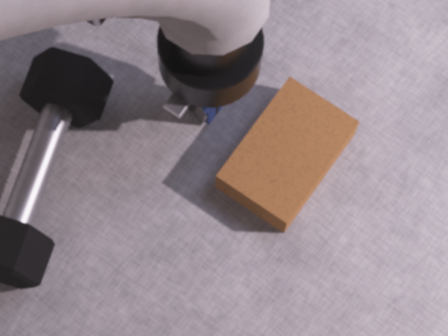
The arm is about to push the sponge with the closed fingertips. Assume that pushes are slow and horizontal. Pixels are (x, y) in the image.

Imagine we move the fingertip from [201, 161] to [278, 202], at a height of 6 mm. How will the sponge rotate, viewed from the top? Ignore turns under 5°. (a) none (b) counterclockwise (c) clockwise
b
